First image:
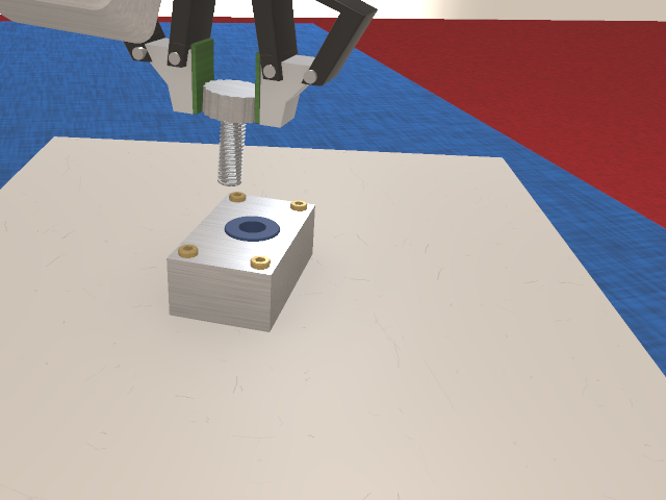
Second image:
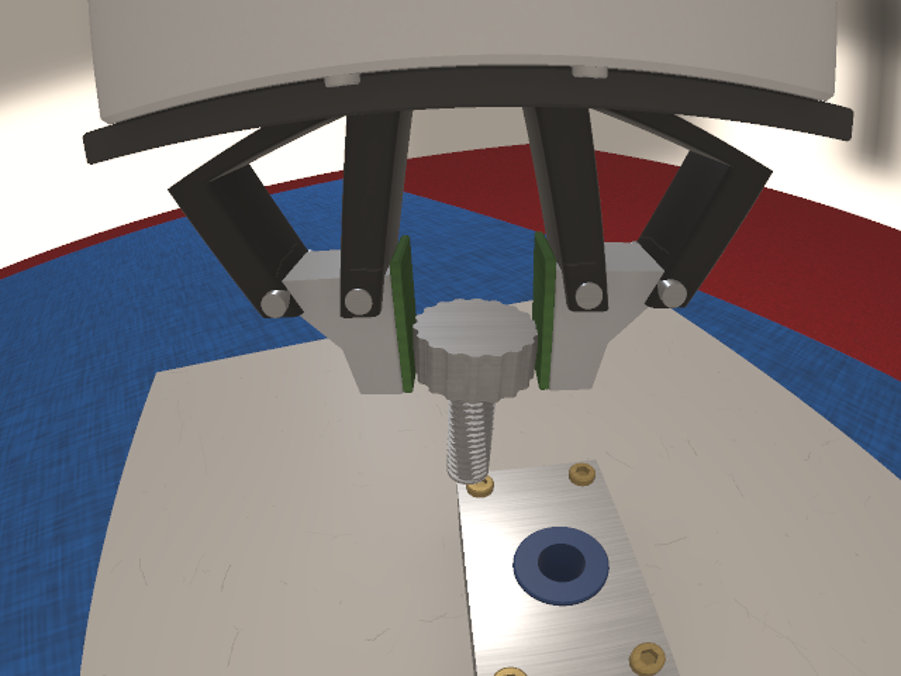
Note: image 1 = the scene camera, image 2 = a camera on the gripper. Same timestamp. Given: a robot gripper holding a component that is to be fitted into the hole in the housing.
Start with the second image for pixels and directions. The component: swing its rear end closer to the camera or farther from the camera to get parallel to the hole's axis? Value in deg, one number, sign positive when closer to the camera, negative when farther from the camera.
1
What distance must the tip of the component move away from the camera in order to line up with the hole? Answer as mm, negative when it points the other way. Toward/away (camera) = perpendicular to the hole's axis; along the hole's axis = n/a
-20
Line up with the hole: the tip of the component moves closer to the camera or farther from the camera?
Closer
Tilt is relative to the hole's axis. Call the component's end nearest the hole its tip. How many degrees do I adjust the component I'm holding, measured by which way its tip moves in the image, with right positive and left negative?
4°
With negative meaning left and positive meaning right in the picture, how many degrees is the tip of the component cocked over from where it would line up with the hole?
-4°
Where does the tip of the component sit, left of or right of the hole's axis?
Left
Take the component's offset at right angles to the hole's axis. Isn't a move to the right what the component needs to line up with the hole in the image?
Yes
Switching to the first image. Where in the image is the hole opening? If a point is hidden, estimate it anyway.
(252, 226)
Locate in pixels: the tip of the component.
(229, 181)
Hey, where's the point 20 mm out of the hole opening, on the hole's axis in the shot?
(253, 176)
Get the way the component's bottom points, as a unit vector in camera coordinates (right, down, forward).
[-0.13, 0.88, 0.46]
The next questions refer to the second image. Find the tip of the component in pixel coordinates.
(467, 470)
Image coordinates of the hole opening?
(561, 562)
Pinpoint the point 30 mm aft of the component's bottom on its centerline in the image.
(474, 361)
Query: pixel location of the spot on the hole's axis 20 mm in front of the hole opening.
(573, 500)
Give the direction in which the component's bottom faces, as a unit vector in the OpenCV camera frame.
[-0.02, 0.88, 0.48]
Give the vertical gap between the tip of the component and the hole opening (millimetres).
7 mm
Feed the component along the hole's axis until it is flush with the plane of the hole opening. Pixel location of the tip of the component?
(468, 489)
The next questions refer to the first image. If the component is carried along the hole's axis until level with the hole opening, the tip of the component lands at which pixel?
(229, 197)
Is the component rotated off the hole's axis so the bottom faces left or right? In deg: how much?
Left, 4°
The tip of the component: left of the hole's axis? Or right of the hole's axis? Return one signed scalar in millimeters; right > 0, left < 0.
-9
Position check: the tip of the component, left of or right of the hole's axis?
Left
